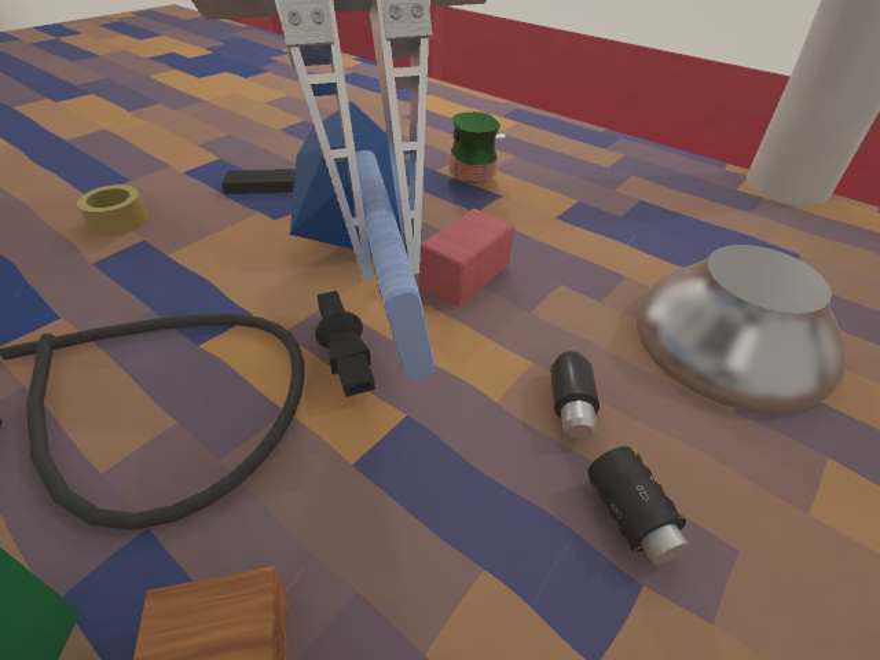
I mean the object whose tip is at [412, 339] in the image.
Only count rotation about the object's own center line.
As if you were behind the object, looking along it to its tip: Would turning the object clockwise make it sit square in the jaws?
No
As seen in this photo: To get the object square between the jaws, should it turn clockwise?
Yes
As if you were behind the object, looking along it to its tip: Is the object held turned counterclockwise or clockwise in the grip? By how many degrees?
8° clockwise
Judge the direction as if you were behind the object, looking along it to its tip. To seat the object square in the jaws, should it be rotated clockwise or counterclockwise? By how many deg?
8° counterclockwise
